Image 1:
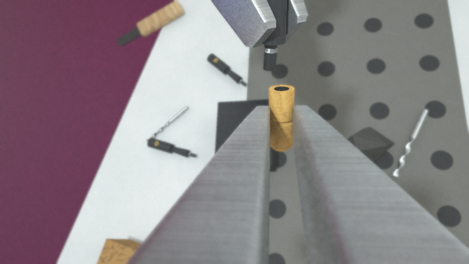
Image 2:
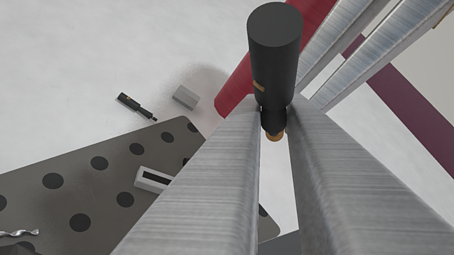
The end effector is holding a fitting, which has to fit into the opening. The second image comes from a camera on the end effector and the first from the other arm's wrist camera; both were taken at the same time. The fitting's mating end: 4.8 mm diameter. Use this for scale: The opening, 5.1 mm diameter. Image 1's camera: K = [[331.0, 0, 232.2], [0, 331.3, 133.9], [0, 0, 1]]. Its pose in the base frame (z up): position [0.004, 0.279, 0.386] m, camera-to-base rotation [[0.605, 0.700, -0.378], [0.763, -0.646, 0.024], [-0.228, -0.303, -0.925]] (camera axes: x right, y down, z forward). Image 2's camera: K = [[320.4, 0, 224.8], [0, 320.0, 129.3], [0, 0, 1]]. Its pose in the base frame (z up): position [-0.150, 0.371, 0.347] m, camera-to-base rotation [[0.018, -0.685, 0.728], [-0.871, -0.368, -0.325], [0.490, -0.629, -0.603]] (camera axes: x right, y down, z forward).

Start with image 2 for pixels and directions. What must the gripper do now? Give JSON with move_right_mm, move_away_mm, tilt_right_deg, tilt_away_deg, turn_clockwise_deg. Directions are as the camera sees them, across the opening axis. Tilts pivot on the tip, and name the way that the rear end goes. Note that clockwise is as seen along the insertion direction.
{"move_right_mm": 0.5, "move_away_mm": 7.3, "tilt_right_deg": 0, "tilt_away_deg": -6, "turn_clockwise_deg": 0}
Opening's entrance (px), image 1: (281, 88)
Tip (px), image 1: (269, 69)
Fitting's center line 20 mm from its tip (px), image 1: (273, 13)
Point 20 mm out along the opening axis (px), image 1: (282, 32)
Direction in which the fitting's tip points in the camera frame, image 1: [-0.01, 0.86, 0.50]
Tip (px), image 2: (273, 131)
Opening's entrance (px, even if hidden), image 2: (274, 119)
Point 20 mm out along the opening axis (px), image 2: (275, 103)
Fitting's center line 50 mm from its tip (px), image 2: (274, 64)
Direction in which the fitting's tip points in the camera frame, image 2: [0.13, 0.38, 0.92]
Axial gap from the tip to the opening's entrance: 5.9 mm
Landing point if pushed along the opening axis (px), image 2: (273, 135)
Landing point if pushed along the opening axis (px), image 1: (269, 84)
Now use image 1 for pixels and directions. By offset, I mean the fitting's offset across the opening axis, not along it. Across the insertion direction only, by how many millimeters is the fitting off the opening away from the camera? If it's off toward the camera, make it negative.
+5.7 mm
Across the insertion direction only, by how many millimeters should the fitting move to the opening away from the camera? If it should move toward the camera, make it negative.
-5.7 mm
